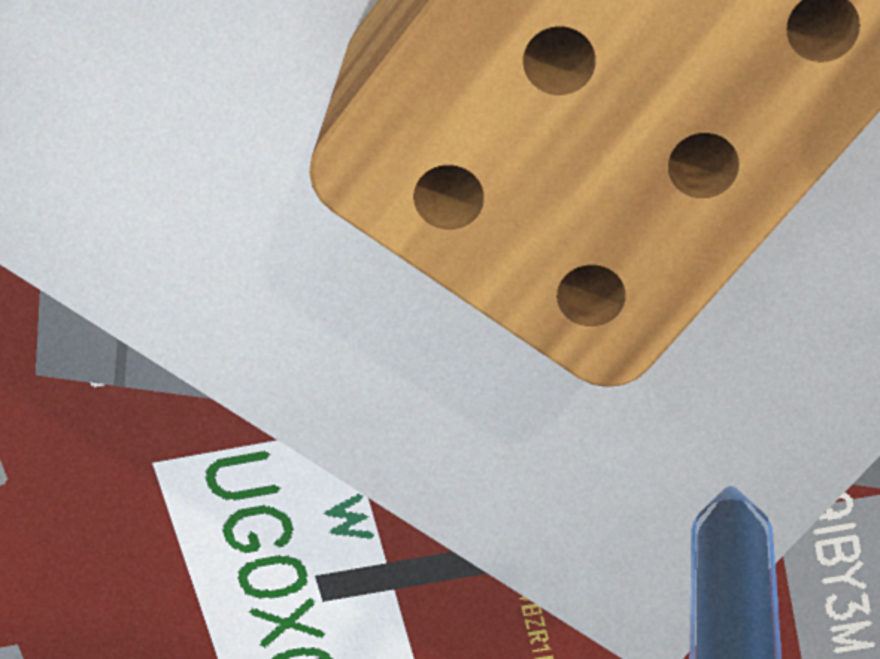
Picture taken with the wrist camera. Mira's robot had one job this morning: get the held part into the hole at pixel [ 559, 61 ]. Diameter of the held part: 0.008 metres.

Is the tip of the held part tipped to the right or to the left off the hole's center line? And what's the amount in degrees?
Right, 5°
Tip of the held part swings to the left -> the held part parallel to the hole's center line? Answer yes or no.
Yes
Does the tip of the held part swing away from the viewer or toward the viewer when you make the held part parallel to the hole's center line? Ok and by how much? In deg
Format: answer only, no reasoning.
Toward, 2°
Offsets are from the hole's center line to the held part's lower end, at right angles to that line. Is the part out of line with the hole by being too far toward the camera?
No
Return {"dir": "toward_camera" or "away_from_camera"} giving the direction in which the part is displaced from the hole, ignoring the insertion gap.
{"dir": "away_from_camera"}
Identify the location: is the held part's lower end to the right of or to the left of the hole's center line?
Right
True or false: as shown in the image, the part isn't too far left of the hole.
True
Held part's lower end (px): (730, 494)
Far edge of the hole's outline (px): (564, 95)
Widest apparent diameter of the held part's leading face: 20 px
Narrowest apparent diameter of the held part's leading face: 17 px
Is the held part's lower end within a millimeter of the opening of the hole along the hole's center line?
No
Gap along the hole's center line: 39.4 mm
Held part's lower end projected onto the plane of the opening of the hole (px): (696, 316)
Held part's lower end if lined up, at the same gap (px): (565, 194)
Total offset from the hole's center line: 37.4 mm
